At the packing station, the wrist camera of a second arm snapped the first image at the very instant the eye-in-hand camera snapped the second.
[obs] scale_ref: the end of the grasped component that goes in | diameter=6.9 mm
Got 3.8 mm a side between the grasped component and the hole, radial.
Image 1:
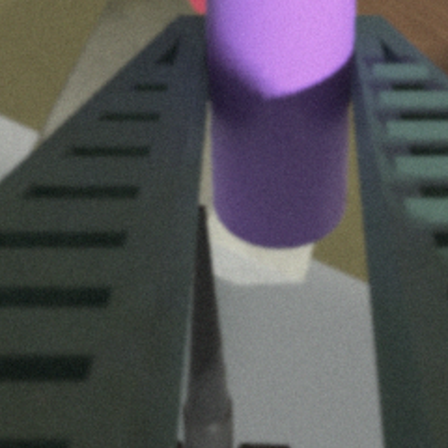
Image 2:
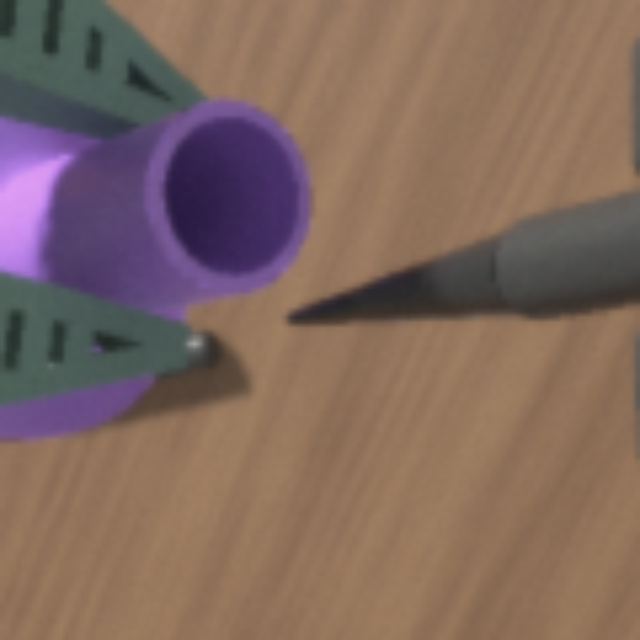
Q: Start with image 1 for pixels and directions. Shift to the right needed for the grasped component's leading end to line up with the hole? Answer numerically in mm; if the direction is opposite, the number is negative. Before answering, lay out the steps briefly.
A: Tip at [201, 208], hole at [279, 198]
Gap along the axis ≈ 6.0 mm
Pushed straight in, it lands at [199, 174]
Its miss has a component of 79.3 px to the left
Scale that way ≈ 7.4 px/mm
Offset = 79.3 / 7.4 = 10.7 mm
Answer: 10.7

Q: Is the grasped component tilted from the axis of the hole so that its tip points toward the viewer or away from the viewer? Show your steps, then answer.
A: Tip at [201, 208]
30 mm back along its center line: [206, 368]
If it were straight, that would be at [208, 360]
The difference has a component of 8.4 px toward the viewer
At about 6.16 px/mm, that's 8.4 / 6.16 = 1.4 mm
Its back end leans asin(1.4 / 30) = 3° that way, so its tip points away from the viewer
Answer: away

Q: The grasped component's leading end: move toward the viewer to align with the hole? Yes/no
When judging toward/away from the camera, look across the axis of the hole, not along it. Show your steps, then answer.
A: Image 1: tip at [201, 208], hole at [279, 198]
Image 2: tip at [291, 318], hole at [232, 196]
Let g be the gap along the axis, d the offset away from image 1's camera, and s the offset to the right in image 1
s ≈ -10.7 mm
In image 1 it looks 1.3 mm out along the axis: 0.73 g - 0.68 d - 0.05 s = 1.3
In image 2 it looks 2.4 mm out along the axis: 0.51 g + 0.75 d + 0.42 s = 2.4
Solving: g = 5.9 mm, d = 5.2 mm
Answer: yes
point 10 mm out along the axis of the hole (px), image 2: [288, 180]
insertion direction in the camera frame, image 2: [-0.41, -0.10, 0.91]
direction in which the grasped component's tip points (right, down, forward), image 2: [-0.37, -0.10, 0.92]
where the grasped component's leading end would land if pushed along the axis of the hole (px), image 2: [258, 324]

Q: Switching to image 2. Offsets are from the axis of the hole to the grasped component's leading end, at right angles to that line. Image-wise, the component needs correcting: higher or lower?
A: Higher

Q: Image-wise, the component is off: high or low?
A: Low

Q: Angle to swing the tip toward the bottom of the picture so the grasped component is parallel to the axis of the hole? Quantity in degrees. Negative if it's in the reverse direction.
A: -1
